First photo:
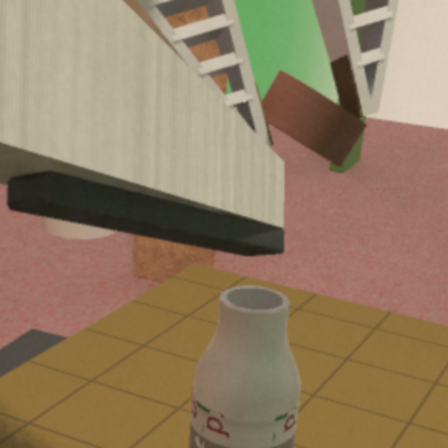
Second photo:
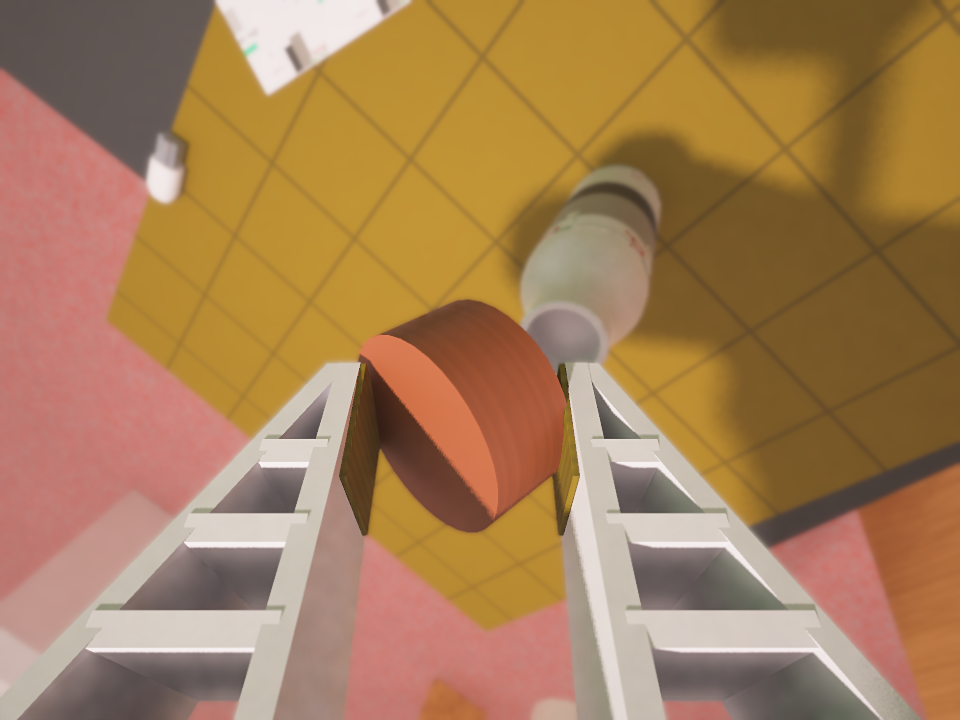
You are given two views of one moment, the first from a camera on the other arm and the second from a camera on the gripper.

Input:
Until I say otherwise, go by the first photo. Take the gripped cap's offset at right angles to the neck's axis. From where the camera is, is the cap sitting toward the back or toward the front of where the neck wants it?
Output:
front
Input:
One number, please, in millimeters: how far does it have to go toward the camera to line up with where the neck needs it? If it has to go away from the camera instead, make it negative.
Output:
-24.5 mm
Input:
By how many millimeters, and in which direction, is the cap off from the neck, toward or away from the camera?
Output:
24.5 mm toward the camera
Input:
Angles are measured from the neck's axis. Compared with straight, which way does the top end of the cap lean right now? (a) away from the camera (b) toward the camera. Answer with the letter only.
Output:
a
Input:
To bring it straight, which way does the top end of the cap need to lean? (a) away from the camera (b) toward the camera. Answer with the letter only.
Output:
b
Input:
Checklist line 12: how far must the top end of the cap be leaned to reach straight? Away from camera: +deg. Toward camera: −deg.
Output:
-10.8°
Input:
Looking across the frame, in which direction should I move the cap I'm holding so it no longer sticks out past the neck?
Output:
To the left.
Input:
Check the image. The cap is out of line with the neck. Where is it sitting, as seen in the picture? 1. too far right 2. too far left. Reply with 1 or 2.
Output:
1
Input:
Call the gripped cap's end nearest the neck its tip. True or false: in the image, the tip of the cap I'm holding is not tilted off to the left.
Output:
False
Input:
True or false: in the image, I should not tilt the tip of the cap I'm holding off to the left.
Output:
True
